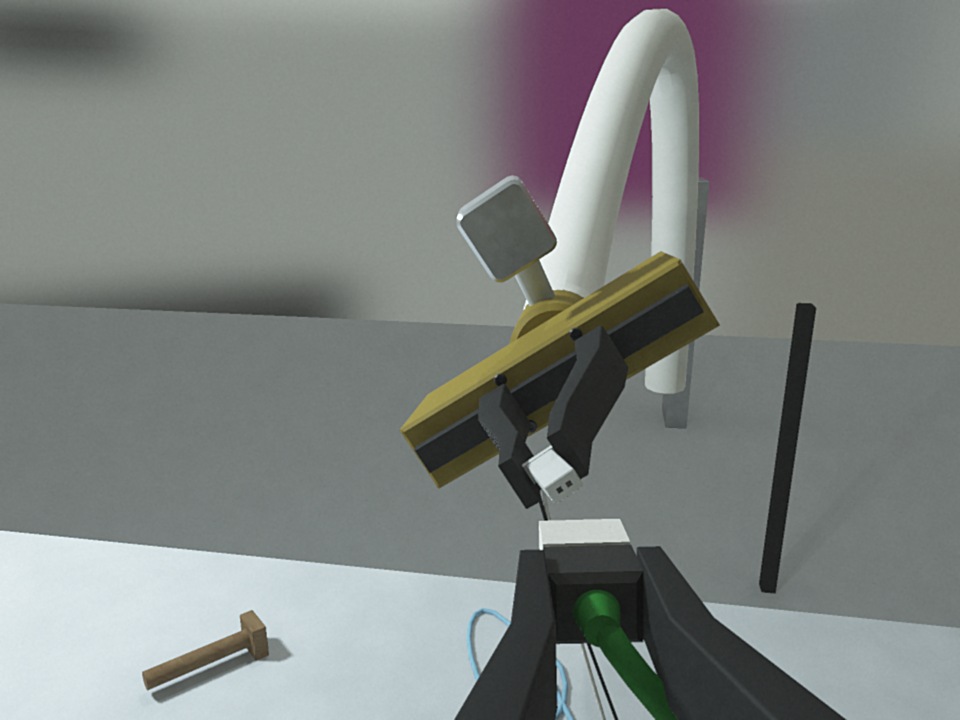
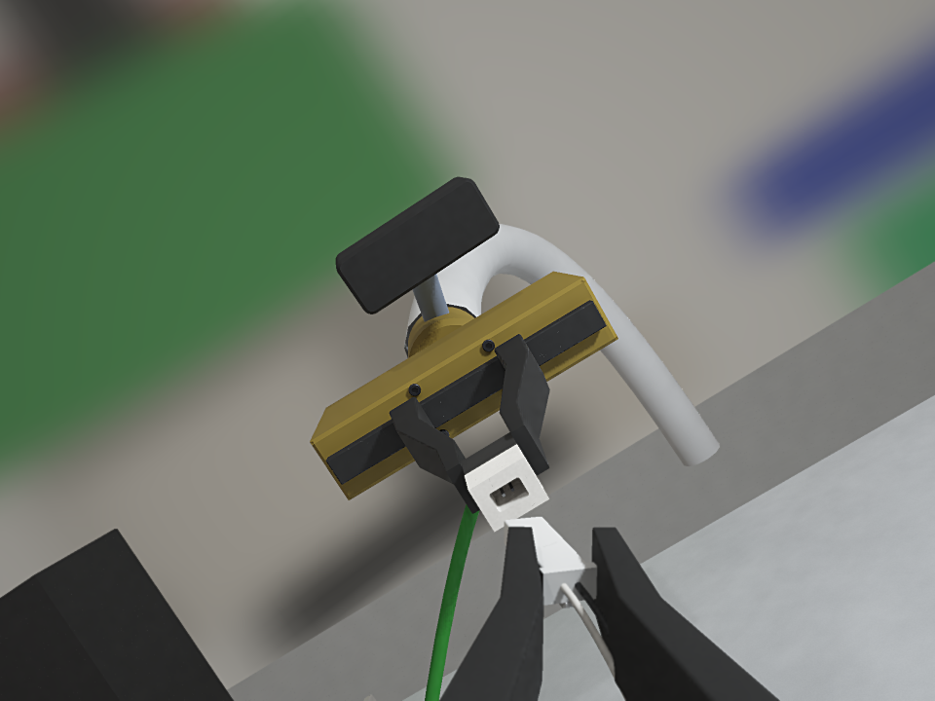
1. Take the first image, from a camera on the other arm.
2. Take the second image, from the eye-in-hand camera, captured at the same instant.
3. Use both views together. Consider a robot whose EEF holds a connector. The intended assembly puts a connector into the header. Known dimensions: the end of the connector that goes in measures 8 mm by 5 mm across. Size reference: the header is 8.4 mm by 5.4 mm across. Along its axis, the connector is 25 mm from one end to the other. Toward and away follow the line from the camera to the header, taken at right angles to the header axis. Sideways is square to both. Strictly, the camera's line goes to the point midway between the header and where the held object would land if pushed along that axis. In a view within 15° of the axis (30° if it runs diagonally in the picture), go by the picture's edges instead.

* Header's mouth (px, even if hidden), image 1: (579, 550)
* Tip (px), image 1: (564, 486)
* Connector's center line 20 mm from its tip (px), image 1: (546, 467)
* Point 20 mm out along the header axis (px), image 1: (569, 513)
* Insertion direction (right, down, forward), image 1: [-0.03, 0.15, -0.99]
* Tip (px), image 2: (522, 530)
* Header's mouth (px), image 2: (509, 494)
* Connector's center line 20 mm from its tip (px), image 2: (560, 573)
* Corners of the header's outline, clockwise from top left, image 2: (488, 494), (518, 476), (529, 494), (499, 512)
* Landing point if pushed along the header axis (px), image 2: (503, 483)
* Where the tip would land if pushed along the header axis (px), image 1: (577, 534)
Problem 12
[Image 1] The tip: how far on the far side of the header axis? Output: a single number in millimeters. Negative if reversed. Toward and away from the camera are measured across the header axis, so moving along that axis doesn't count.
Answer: -3.2
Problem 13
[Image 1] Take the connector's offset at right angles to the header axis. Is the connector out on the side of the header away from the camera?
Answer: No
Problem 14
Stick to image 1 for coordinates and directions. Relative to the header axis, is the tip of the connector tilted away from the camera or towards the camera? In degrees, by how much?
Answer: Towards, 1.9 degrees
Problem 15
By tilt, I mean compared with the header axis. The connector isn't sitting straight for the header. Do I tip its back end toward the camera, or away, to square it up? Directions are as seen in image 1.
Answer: Toward
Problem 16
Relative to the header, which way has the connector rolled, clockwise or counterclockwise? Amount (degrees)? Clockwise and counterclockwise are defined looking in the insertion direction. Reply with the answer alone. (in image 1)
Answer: Clockwise, 30.5 degrees
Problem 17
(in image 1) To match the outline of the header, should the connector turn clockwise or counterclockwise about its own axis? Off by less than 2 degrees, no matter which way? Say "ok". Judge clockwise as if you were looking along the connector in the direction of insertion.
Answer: Counterclockwise
